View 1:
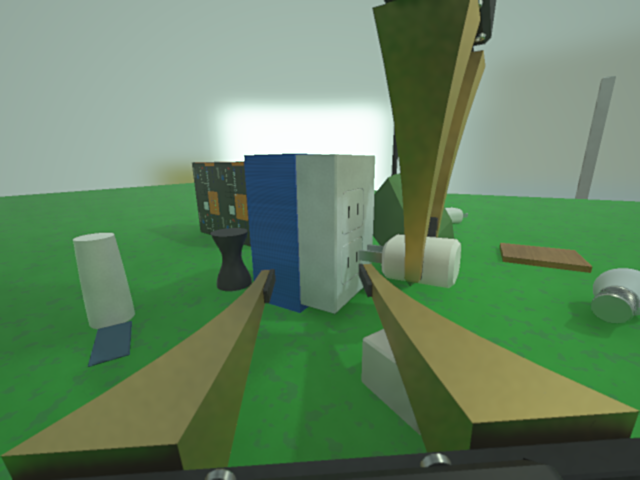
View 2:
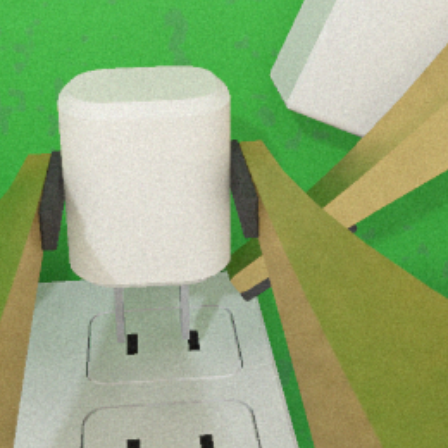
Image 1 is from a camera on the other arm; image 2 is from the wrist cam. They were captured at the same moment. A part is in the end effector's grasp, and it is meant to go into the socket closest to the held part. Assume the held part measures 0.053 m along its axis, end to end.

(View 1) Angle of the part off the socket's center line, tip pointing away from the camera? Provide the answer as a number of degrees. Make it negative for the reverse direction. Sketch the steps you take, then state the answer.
If it were straight, the part would be seen about 69° from end-on
It's seen about 67° from end-on
Its tail end leans 69 - 67 = 2° nearer to the camera, so its tip points further from the camera
Answer: 2
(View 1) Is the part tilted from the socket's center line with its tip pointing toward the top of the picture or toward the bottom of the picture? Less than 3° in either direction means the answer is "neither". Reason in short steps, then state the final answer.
Tip at (363, 252)
50 mm back along its center line: (451, 262)
If it were straight, that would be at (451, 265)
The difference has a component of 2.9 px toward the top of the picture
At about 1.9 px/mm, that's 2.9 / 1.9 = 1.5 mm
Its tail end leans asin(1.5 / 50) = 2° that way, so its tip points toward the bottom of the picture
Answer: neither
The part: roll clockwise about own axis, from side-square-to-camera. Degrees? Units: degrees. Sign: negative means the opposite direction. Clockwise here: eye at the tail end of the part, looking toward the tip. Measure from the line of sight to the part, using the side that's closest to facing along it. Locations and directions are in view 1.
-18
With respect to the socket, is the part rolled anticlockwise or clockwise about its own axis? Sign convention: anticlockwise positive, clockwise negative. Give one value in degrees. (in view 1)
0
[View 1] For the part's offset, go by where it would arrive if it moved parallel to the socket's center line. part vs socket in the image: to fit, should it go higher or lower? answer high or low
low
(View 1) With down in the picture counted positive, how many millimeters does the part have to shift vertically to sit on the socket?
5.7 mm
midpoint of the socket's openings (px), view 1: (352, 259)
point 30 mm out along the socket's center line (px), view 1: (400, 267)
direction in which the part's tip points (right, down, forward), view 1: [-0.85, -0.09, 0.52]
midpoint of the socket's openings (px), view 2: (162, 342)
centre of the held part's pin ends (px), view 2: (153, 332)
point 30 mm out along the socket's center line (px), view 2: (155, 210)
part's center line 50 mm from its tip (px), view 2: (143, 97)
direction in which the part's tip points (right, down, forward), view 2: [0.03, 0.94, 0.33]
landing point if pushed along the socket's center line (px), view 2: (154, 358)
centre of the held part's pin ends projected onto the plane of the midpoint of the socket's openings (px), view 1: (354, 250)
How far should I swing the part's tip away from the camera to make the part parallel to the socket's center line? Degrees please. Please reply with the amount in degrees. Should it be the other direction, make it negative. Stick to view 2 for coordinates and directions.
-2
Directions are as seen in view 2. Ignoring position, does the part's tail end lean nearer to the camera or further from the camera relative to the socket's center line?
nearer
